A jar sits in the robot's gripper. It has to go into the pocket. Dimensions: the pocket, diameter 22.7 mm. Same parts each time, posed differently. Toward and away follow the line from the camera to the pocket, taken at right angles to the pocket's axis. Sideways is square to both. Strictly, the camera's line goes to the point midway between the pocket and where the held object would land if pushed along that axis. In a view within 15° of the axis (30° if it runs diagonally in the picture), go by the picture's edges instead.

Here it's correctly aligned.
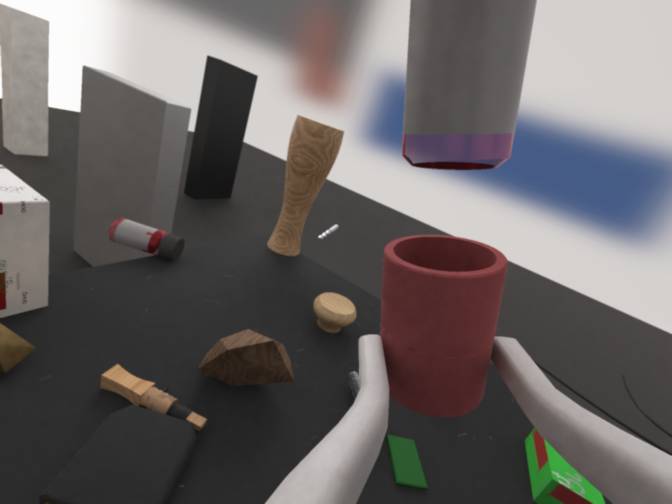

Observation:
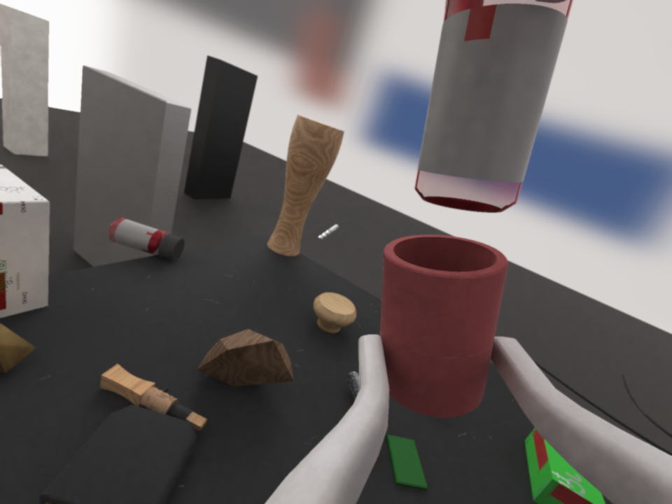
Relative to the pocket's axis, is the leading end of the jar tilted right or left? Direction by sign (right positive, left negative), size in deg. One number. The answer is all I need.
-5
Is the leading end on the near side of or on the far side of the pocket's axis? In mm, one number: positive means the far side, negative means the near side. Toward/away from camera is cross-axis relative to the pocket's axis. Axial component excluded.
2
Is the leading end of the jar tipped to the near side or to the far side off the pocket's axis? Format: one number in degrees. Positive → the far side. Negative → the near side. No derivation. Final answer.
-3
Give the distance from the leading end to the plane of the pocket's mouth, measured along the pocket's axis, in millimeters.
11

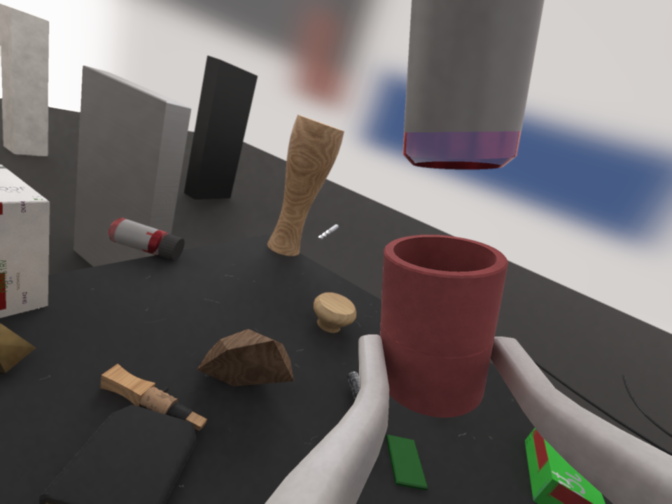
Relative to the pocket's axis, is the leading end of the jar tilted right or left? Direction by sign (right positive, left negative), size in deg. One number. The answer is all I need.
0
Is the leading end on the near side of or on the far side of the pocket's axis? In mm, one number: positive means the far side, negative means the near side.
-3
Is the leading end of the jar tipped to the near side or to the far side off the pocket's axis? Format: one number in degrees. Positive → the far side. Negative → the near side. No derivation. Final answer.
0
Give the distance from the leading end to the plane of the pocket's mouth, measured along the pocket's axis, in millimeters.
20

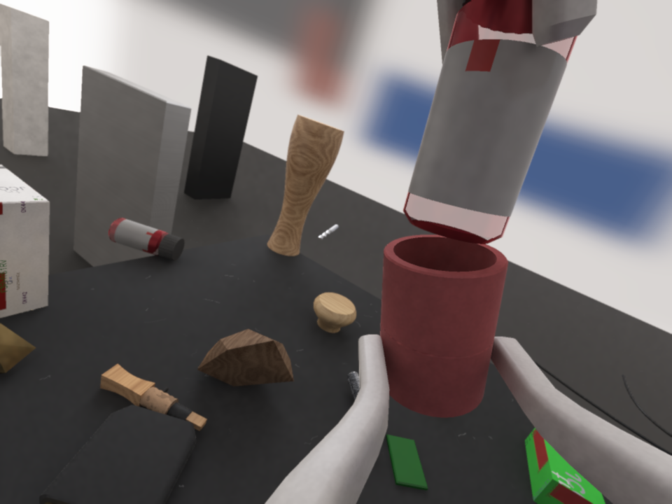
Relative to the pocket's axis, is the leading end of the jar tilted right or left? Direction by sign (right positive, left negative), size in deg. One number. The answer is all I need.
-11
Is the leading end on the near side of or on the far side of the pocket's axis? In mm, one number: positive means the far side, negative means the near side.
-2
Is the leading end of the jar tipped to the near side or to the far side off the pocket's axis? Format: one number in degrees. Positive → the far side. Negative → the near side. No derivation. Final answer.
-7
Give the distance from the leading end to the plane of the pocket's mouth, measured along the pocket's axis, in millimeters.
6

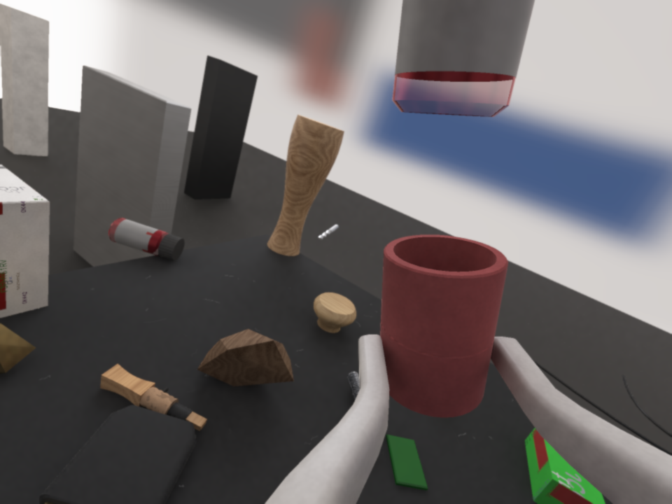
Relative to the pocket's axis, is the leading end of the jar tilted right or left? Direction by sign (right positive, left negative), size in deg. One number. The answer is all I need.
-4
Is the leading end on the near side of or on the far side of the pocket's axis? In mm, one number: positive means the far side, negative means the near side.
-3
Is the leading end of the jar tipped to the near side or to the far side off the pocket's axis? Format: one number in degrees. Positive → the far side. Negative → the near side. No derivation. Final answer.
3
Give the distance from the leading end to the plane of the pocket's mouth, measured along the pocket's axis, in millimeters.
29
